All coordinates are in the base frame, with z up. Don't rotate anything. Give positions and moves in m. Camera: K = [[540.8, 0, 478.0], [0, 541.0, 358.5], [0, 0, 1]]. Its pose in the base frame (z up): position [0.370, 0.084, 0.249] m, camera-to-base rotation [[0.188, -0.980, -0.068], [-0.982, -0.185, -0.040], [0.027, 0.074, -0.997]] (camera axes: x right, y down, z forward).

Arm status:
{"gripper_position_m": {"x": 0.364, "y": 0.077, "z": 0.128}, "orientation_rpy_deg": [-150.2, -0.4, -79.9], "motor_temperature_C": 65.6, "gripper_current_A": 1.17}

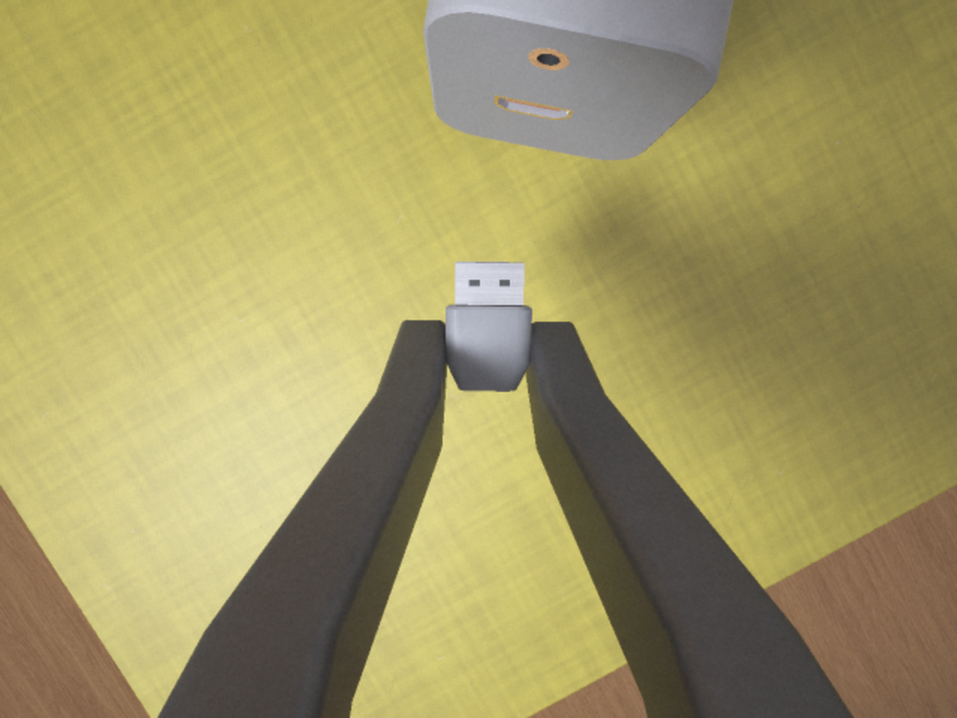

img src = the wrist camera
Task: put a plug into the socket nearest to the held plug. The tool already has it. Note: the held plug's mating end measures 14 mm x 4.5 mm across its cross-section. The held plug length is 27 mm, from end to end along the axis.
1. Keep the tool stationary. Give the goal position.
{"x": 0.364, "y": 0.077, "z": 0.128}
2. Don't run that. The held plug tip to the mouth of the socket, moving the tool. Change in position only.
{"x": 0.032, "y": -0.003, "z": 0.000}
